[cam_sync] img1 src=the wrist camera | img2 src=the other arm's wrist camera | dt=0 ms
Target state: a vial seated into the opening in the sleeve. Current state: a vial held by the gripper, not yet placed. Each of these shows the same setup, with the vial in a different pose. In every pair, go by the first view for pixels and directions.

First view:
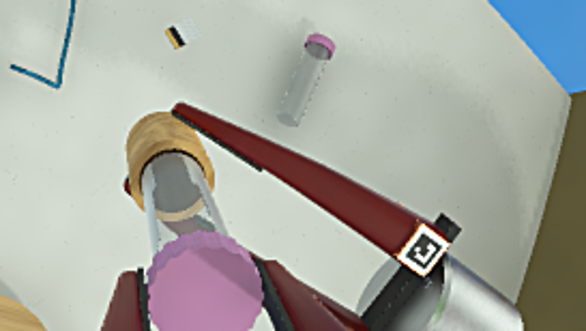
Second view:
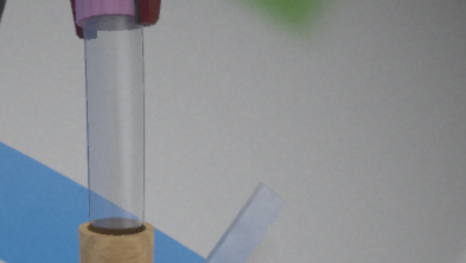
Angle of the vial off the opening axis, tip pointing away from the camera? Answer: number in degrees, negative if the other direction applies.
0
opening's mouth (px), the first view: (172, 181)
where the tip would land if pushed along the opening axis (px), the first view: (172, 181)

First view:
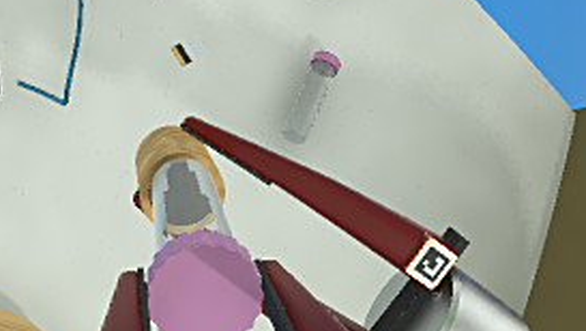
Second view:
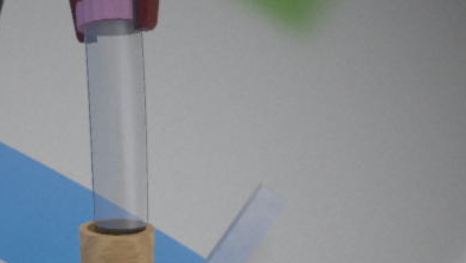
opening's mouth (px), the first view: (182, 194)
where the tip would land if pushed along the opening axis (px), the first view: (182, 187)
